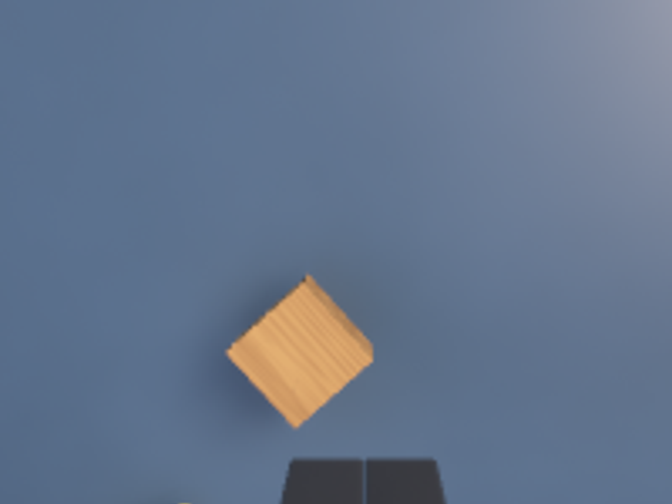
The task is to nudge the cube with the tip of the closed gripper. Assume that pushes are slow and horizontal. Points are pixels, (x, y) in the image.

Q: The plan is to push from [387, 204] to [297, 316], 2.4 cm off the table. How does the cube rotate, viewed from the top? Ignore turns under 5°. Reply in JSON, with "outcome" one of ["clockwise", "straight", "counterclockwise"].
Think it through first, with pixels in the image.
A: In the image, it goes mostly down.
The center of mass is at [302, 348]. Projected to the push's height, it's at [300, 354].
The push's line passes left of the center of mass.
Pushing down, left of the center of mass, turns it counterclockwise.
Answer: {"outcome": "counterclockwise"}
